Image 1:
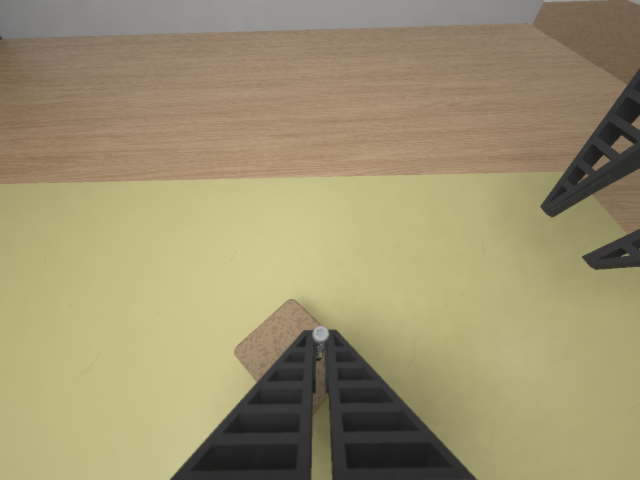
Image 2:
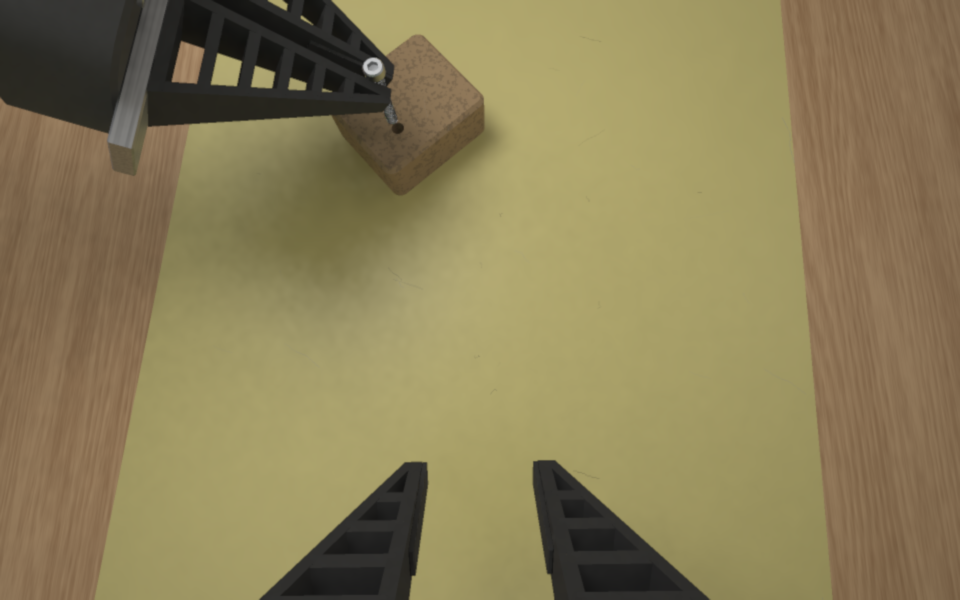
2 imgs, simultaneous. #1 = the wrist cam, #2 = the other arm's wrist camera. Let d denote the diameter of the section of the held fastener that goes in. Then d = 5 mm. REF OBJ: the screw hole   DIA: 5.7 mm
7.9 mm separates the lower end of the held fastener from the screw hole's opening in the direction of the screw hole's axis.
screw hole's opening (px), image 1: (317, 355)
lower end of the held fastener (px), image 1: (319, 353)
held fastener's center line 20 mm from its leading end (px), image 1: (319, 343)
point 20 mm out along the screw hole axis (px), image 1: (317, 345)
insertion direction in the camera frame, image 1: [0.00, 0.60, 0.80]
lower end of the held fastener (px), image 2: (392, 119)
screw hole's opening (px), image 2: (397, 128)
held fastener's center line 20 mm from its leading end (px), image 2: (382, 92)
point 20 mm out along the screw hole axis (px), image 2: (388, 101)
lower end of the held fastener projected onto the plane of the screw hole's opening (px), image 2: (395, 129)
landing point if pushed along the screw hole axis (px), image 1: (319, 357)
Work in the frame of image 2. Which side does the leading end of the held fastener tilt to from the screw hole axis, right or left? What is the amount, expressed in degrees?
1 degree right
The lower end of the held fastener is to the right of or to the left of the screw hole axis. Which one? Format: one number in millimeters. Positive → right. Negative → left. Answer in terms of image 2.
-1.1
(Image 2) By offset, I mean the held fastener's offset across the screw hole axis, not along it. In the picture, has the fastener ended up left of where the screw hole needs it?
Yes
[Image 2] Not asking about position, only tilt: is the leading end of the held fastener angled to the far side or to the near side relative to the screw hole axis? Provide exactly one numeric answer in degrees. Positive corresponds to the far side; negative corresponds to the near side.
1
